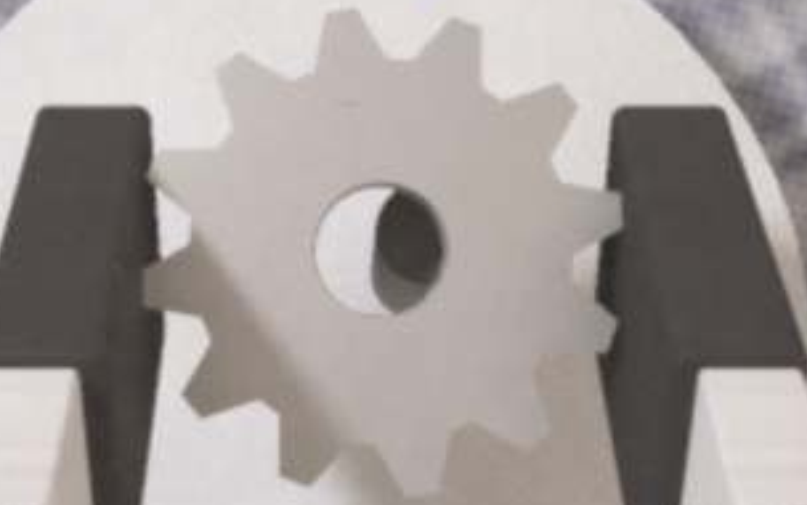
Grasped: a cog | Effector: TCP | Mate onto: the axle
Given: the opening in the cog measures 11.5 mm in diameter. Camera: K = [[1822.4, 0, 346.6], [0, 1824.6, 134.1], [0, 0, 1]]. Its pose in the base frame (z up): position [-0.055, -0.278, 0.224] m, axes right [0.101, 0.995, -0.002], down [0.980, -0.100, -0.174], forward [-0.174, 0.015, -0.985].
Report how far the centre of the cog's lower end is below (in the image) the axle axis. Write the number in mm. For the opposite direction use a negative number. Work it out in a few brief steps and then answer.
Leading end at [379, 251], axle at [427, 231]
Gap along the axis ≈ 2.1 mm
Pushed straight on, it lands at [378, 254]
Its miss has a component of 22.4 px toward the bottom of the picture
Scale that way ≈ 10.93 px/mm
Offset = 22.4 / 10.93 = 2.0 mm
Answer: 2.0
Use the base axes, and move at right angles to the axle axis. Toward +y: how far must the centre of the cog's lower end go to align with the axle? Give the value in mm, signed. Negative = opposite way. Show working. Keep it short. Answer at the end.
Move to the right ≈ 4.5 mm, along [0.10, 0.99, 0.00]
Move toward the bottom of the picture ≈ -2.1 mm, along [0.99, -0.10, 0.00]
y: 4.5 × 0.99 + -2.1 × -0.1 = 4.7 mm
Answer: 4.7
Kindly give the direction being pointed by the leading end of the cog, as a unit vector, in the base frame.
[-0.09, 0.01, -1.00]
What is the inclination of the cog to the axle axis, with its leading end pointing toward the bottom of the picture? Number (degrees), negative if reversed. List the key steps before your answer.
Leading end at [379, 251]
10 mm back along its center line: [381, 249]
If it were straight, that would be at [381, 238]
The difference has a component of 11.0 px toward the bottom of the picture
At about 11.79 px/mm, that's 11.0 / 11.79 = 0.9 mm
Its rear end leans asin(0.9 / 10) = 5° that way, so its leading end points toward the top of the picture
Answer: -5
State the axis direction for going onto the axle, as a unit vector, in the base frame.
[0.00, 0.00, -1.00]
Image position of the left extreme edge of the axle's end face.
[374, 231]
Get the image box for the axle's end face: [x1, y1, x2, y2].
[375, 179, 480, 284]
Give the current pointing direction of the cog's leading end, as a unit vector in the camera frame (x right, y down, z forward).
[0.00, 0.08, 1.00]
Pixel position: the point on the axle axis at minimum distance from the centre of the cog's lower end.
[428, 228]
